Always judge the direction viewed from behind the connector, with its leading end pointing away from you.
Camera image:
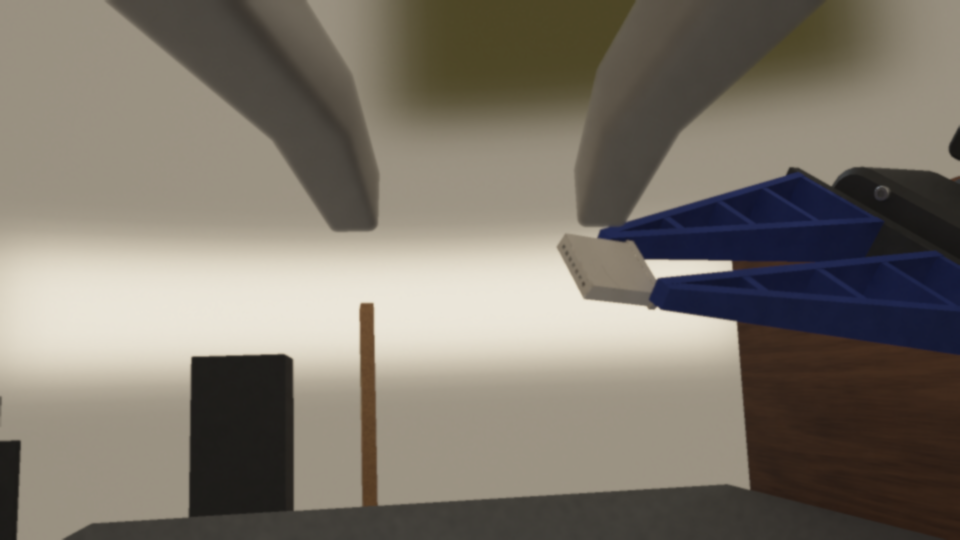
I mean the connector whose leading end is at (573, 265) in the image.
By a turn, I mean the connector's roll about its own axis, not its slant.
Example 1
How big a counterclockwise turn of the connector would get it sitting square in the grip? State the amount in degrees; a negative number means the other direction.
-14
